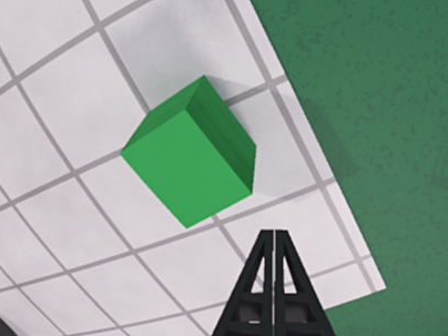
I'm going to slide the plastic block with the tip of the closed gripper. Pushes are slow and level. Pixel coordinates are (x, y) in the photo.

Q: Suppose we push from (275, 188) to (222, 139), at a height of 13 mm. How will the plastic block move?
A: It slides, and turns counterclockwise by about 20° (seen from above).
